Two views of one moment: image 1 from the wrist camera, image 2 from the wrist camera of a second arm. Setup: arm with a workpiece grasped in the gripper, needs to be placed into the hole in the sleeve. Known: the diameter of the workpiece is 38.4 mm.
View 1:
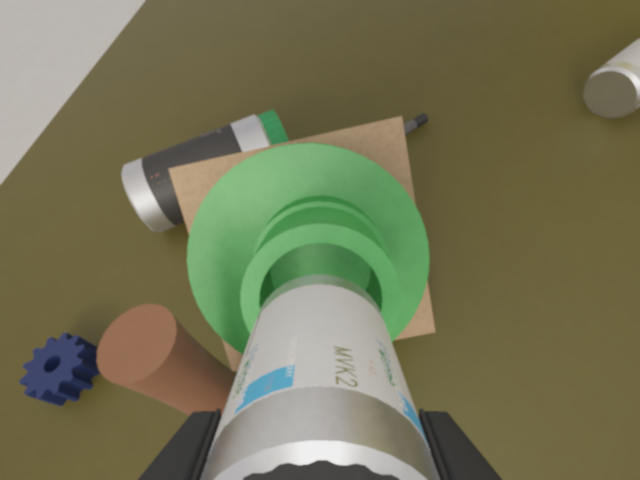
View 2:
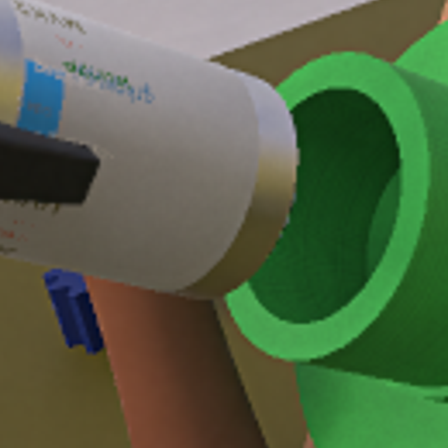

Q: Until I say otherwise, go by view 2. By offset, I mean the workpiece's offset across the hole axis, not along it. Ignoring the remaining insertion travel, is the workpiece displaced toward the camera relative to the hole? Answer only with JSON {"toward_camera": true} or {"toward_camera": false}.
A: {"toward_camera": false}
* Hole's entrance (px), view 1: (320, 302)
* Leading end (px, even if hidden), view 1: (319, 332)
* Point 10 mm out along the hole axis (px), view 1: (320, 315)
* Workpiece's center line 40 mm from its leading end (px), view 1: (319, 430)
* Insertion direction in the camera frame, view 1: [0.00, -0.26, 0.97]
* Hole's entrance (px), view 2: (317, 204)
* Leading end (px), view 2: (230, 189)
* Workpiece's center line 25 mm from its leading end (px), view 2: (105, 154)
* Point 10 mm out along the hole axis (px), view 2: (273, 191)
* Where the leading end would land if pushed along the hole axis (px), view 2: (311, 212)
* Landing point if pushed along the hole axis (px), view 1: (319, 306)
